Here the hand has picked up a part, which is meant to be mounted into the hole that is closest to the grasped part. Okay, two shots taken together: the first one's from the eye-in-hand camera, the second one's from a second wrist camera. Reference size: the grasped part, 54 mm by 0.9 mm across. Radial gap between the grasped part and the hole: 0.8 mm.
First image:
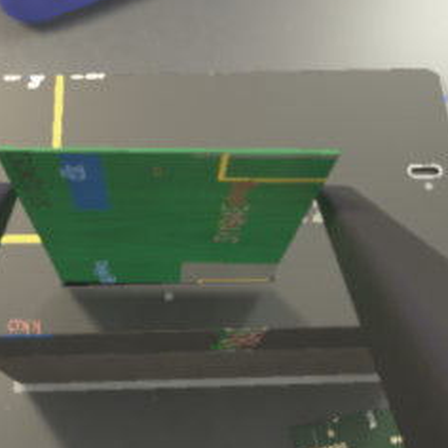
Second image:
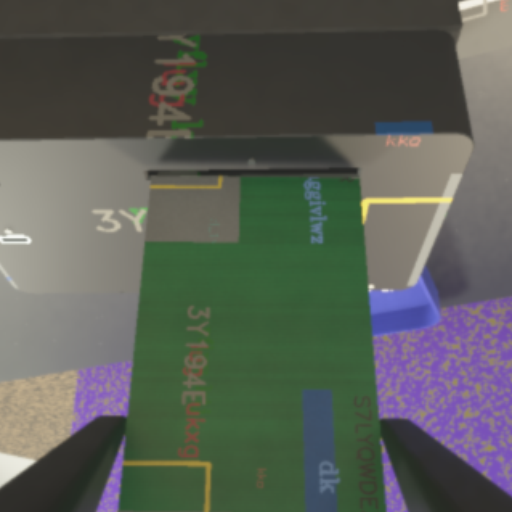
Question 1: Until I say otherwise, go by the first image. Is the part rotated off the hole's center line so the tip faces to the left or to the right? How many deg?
0°
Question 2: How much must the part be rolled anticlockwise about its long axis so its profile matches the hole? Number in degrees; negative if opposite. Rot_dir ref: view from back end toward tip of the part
2
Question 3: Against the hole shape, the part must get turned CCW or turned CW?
CCW
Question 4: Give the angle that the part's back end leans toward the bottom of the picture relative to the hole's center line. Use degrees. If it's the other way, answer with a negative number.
0
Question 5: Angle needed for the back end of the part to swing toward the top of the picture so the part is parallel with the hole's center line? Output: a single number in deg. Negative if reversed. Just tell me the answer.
0
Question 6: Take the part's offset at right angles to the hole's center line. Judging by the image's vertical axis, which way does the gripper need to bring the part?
Up
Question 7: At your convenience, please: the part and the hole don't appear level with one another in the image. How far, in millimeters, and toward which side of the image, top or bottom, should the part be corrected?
Toward the top, 1 mm
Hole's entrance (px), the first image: x=168, y=278
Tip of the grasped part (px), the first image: x=164, y=281
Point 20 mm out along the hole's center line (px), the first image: x=168, y=258
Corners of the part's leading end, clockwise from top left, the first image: x=67, y=278, x=262, y=280, x=262, y=284, x=66, y=282
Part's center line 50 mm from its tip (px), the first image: x=166, y=222
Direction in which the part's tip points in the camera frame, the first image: [-0.01, 0.47, 0.88]
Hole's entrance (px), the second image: x=252, y=173
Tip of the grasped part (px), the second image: x=255, y=177
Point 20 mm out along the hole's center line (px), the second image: x=251, y=237
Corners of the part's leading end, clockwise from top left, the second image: x=156, y=175, x=354, y=177, x=354, y=179, x=157, y=177
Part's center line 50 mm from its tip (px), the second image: x=253, y=354
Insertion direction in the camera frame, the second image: [0.01, -0.91, 0.42]
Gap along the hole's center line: 2 mm
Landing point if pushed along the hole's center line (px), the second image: x=255, y=170
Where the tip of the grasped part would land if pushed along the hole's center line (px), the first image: x=164, y=283
